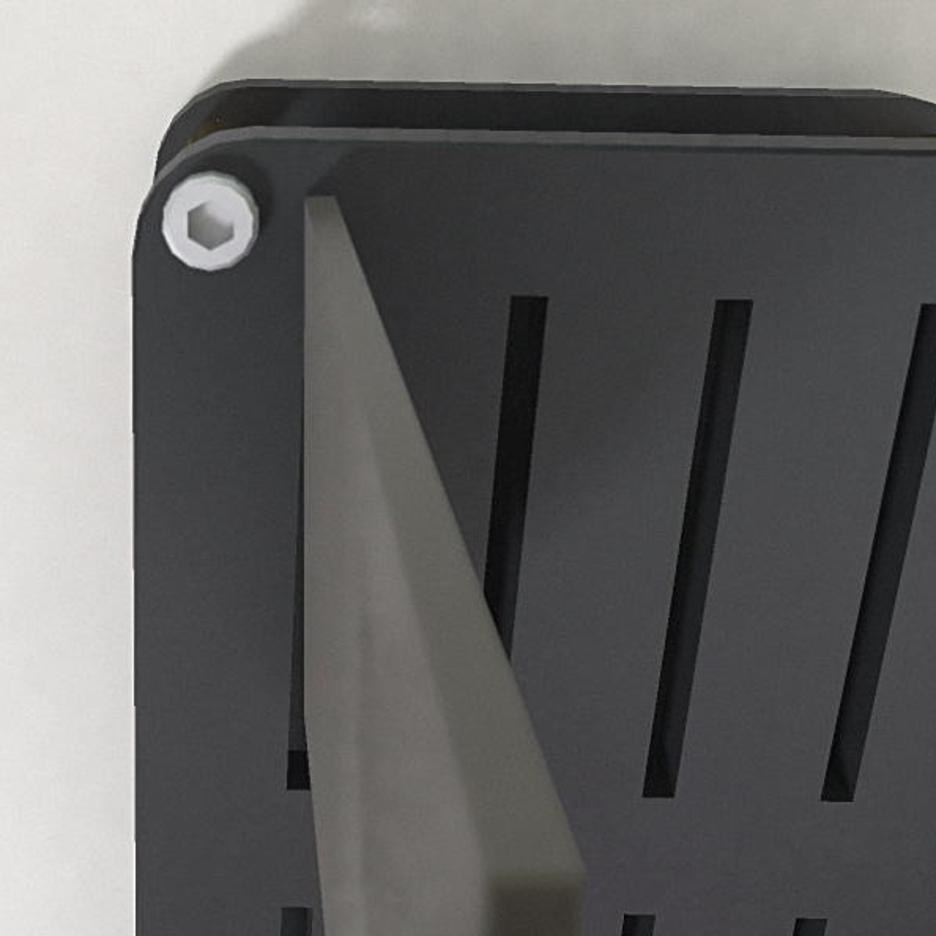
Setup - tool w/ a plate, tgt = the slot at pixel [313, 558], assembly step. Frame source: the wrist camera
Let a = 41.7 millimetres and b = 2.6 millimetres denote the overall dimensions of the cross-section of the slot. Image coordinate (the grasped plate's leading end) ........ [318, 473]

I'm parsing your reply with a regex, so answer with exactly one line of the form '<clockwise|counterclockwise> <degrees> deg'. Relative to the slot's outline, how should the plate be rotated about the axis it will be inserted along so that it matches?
clockwise 2 deg

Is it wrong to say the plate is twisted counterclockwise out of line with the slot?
No

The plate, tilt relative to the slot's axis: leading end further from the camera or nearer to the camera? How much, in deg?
0 degrees

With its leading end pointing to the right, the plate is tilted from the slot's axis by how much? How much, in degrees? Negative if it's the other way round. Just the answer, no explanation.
0

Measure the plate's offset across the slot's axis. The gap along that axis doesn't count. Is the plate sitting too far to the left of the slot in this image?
No

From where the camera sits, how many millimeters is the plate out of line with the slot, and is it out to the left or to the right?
1 mm, to the right

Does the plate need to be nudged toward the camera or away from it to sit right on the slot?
Away from it

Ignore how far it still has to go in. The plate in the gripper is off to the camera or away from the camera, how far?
To the camera, 7 mm.

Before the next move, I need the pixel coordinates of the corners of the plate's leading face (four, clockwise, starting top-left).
[304, 196], [334, 195], [330, 713], [304, 714]

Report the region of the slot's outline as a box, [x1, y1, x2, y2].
[286, 291, 344, 790]

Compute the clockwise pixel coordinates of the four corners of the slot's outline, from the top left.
[306, 291], [344, 292], [318, 790], [286, 790]

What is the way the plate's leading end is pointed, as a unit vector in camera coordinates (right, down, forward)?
[0.01, -0.33, 0.94]

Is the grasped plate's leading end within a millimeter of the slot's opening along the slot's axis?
yes

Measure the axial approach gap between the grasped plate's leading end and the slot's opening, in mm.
0 mm

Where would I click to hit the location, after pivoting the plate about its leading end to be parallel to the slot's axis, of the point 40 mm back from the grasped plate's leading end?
[372, 838]

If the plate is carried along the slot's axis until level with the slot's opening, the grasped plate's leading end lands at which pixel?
[317, 471]
